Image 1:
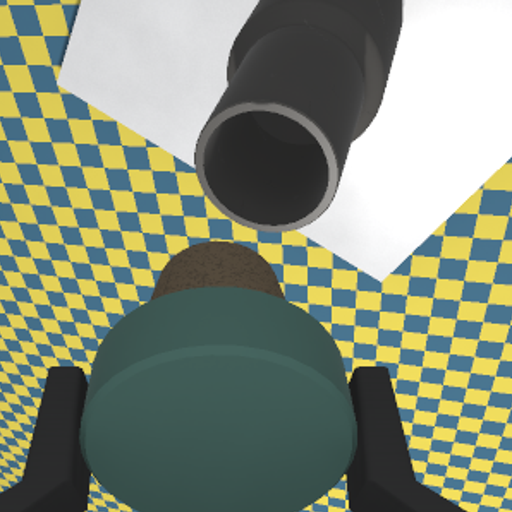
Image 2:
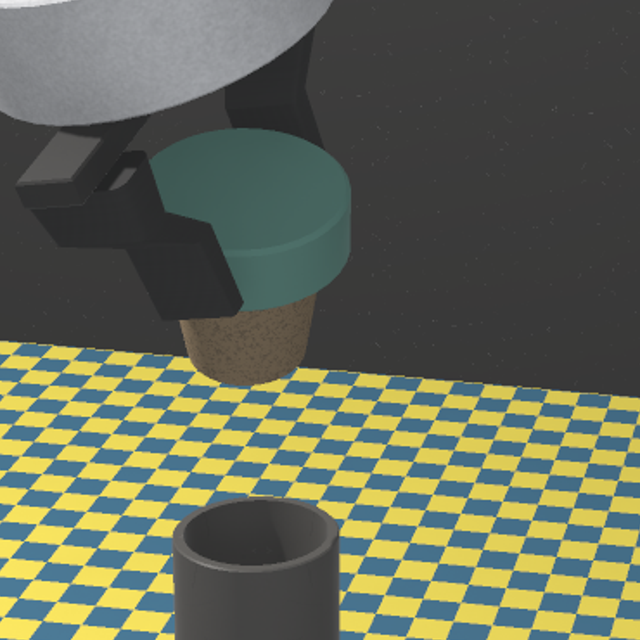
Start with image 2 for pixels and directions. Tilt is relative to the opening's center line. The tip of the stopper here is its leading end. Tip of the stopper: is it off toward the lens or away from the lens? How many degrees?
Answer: Away from the lens, 18°

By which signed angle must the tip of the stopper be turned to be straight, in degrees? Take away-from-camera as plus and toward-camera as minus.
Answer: -18°

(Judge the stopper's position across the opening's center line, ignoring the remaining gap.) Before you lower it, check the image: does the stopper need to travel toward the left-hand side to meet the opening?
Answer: No

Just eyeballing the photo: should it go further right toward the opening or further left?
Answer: It should go further right.
